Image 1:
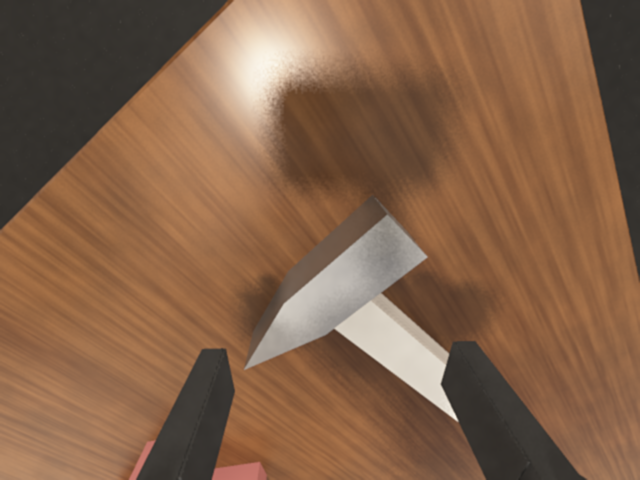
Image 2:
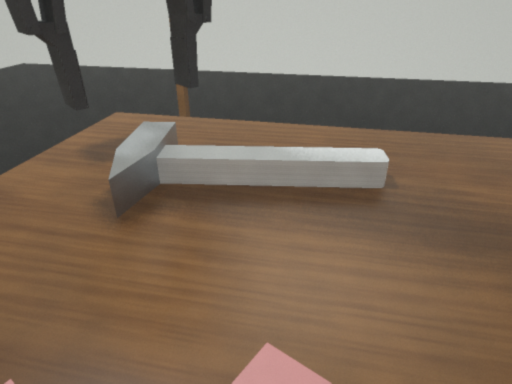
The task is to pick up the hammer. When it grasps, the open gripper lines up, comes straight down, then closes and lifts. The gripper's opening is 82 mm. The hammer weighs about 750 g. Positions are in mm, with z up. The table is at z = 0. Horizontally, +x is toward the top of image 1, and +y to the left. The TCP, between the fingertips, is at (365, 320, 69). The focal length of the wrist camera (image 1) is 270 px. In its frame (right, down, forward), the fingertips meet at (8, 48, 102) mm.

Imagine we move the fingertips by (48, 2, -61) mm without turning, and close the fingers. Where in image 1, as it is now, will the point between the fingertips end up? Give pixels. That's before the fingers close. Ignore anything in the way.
(325, 197)

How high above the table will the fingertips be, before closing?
8 mm

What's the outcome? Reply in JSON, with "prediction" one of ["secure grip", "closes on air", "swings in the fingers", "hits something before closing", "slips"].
{"prediction": "slips"}

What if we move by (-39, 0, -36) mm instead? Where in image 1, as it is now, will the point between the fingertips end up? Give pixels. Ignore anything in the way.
(331, 360)

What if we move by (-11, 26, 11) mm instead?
(270, 416)

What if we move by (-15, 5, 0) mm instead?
(327, 394)

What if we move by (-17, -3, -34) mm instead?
(338, 332)
